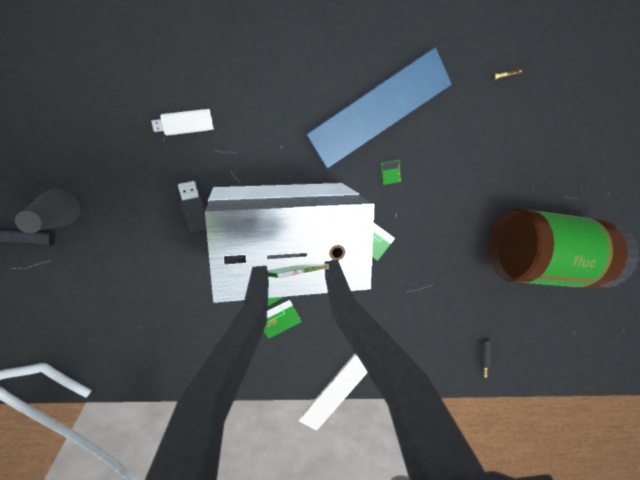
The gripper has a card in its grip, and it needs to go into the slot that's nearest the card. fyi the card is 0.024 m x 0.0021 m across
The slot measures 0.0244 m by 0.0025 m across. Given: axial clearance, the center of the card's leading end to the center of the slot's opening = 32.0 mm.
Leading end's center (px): [283, 269]
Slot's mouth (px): [287, 256]
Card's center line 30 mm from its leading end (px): [302, 270]
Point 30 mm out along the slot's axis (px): [294, 275]
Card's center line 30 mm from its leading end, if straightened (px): [291, 294]
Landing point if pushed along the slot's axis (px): [277, 249]

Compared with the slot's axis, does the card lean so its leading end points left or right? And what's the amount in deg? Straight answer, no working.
Left, 15°

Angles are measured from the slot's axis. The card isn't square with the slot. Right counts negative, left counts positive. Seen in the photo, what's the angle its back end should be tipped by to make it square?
15°

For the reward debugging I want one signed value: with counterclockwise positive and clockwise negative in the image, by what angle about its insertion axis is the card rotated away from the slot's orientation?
4°

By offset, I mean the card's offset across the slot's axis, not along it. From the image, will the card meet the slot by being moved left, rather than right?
No

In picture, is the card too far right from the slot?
No

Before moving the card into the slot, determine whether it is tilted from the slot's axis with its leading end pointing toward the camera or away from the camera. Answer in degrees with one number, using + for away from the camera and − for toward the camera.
16

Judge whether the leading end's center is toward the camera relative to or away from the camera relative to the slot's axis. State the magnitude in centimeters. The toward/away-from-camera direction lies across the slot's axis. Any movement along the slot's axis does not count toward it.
Toward, 0.58 cm
